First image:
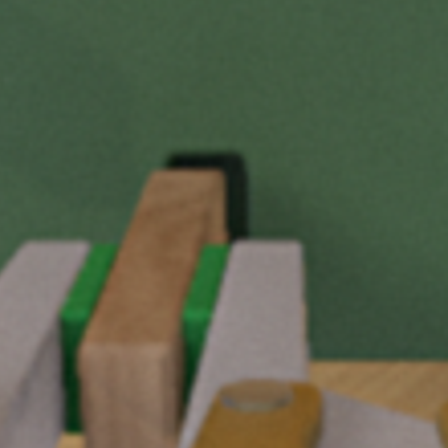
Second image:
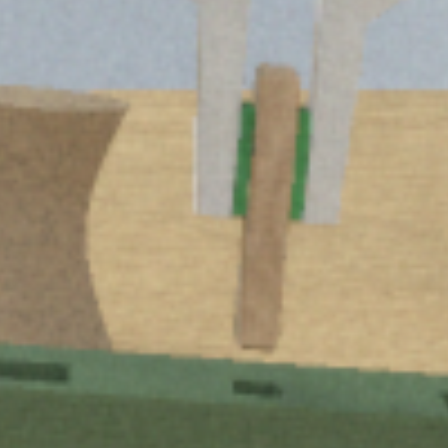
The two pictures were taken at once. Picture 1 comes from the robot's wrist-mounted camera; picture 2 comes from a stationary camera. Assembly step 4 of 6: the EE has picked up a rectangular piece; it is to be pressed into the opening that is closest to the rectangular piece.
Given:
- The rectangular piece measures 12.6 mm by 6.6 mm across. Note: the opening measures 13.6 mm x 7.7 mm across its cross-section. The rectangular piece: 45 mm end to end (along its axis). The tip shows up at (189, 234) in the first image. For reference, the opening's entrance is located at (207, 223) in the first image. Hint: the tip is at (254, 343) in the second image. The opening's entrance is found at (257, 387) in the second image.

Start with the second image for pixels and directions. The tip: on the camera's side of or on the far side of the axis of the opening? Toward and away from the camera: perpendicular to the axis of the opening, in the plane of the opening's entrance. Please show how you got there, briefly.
The second image: tip at (254, 343), opening at (257, 387)
The first image: tip at (189, 234), opening at (207, 223)
Let g be the gap along the axis, d the offset away from the second image's camera, and s the offset to the right in the second image
s ≈ -1.1 mm
In the second image it looks 7.1 mm out along the axis: 0.98 g + 0.18 d = 7.1
In the first image it looks 1.5 mm out along the axis: 0.29 g - 0.93 d - 0.22 s = 1.5
Solving: g = 7.1 mm, d = 0.9 mm
Final answer: Far side
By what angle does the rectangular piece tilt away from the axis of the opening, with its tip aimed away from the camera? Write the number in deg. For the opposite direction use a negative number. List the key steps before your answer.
If it were straight, the rectangular piece would be seen about 80° from end-on
It's seen about 79° from end-on
Its tail end leans 80 - 79 = 1° towards the camera, so its tip points away from the camera
Final answer: 1
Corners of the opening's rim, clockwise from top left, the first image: (164, 153), (246, 154), (248, 292), (168, 292)
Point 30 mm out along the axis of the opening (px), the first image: (174, 325)
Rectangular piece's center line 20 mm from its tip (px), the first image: (165, 309)
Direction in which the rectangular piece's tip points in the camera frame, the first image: [0.00, -0.31, 0.95]
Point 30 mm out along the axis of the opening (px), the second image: (273, 205)
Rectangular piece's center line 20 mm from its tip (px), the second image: (265, 222)
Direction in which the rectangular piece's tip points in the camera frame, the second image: [-0.09, 0.98, 0.16]
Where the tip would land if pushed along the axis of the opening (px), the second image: (251, 385)
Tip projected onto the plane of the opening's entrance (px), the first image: (196, 213)
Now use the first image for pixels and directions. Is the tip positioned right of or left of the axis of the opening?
Left
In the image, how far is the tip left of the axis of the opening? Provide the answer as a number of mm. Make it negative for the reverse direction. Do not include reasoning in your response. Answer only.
1.2
